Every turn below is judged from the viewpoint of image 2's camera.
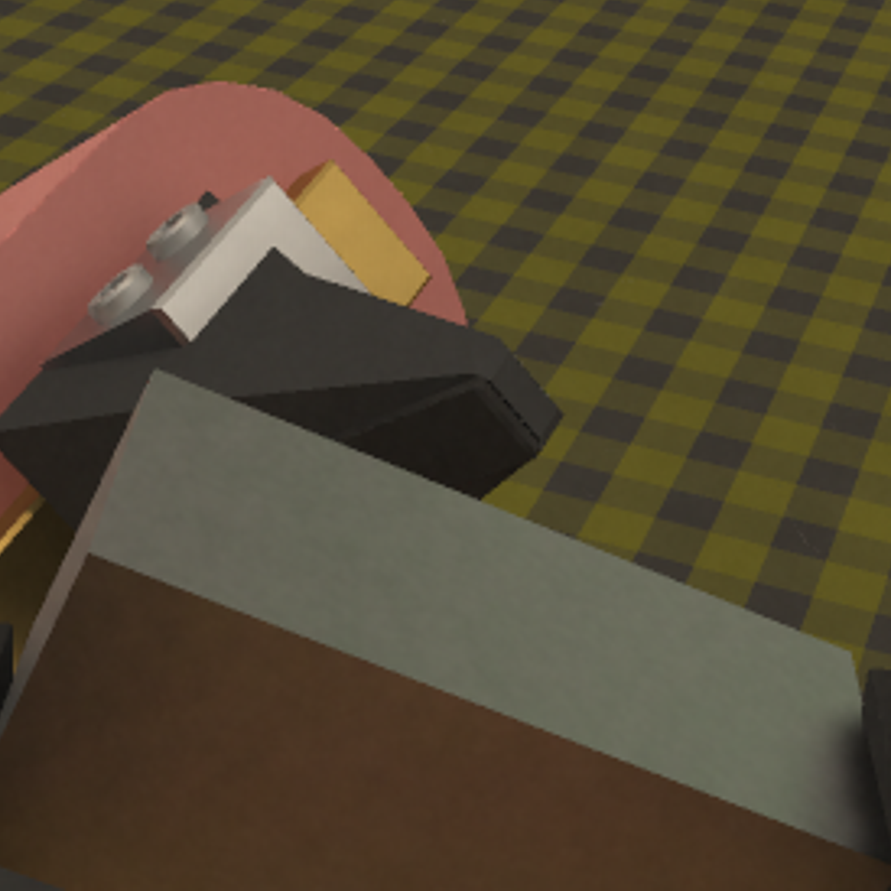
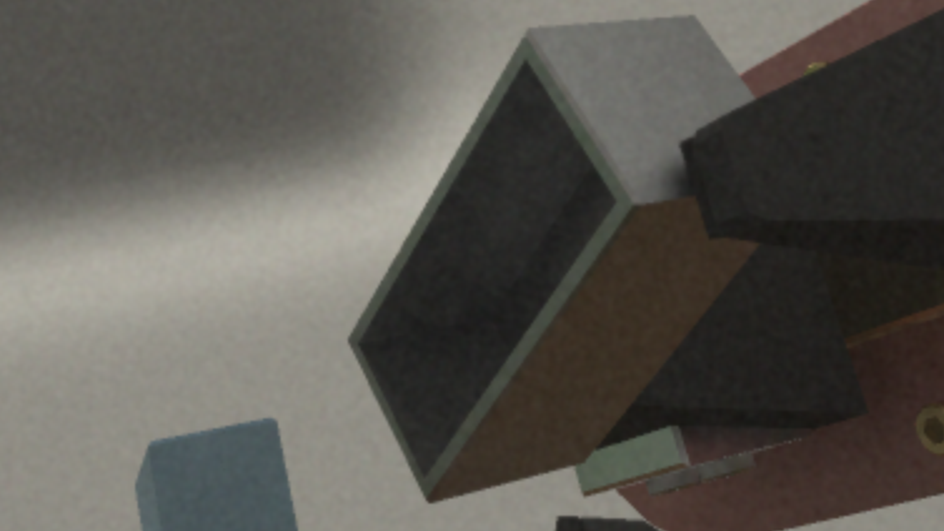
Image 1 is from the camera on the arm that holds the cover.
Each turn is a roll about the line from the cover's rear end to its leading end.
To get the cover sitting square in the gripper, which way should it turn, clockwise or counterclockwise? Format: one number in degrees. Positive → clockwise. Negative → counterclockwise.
21
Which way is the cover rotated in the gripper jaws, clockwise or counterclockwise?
Counterclockwise
